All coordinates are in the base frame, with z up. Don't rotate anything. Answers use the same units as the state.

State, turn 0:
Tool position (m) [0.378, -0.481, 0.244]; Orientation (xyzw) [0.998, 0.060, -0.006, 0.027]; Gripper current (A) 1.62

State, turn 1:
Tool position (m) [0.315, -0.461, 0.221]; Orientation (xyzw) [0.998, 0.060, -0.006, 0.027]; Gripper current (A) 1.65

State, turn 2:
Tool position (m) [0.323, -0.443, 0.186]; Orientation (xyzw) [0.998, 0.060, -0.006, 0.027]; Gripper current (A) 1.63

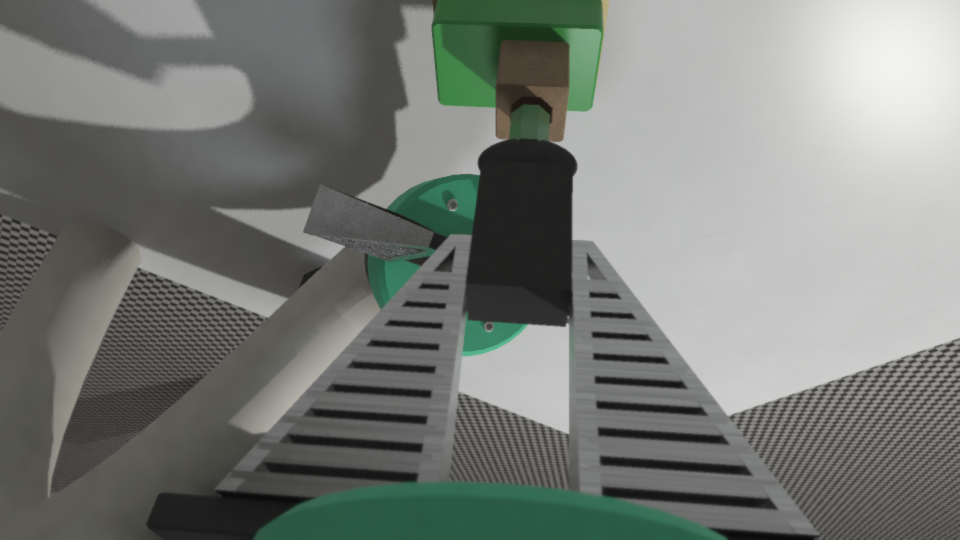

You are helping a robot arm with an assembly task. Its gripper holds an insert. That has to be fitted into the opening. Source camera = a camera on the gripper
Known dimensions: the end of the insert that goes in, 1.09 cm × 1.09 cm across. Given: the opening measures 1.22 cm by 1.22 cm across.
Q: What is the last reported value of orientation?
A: [0.998, 0.060, -0.006, 0.027]
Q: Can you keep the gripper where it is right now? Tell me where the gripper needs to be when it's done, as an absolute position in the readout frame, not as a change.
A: [0.323, -0.443, 0.186]
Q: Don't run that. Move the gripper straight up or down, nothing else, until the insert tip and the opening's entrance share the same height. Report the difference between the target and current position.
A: [0.000, 0.000, -0.003]
